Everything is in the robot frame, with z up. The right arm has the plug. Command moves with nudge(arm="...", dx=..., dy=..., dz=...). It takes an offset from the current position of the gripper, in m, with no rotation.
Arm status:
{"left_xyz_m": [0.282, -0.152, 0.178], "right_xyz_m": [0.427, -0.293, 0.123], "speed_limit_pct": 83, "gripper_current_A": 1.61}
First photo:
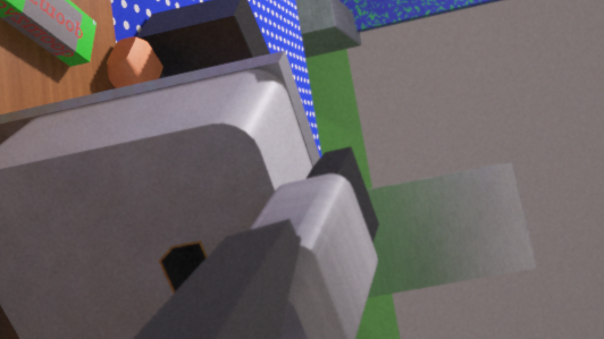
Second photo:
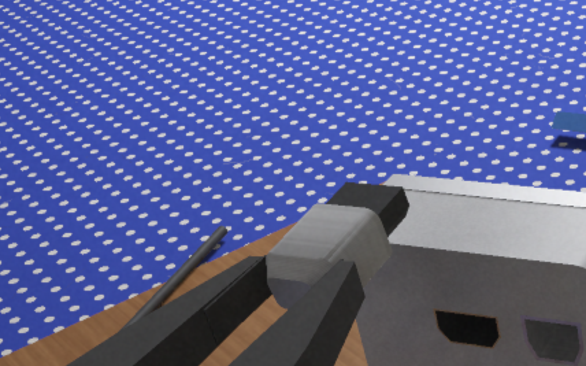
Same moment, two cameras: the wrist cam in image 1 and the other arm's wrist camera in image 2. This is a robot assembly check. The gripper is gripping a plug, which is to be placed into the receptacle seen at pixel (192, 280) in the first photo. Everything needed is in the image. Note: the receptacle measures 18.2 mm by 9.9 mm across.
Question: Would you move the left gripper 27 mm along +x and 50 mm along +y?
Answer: nudge(arm="left", dx=0.027, dy=0.050, dz=0.000)
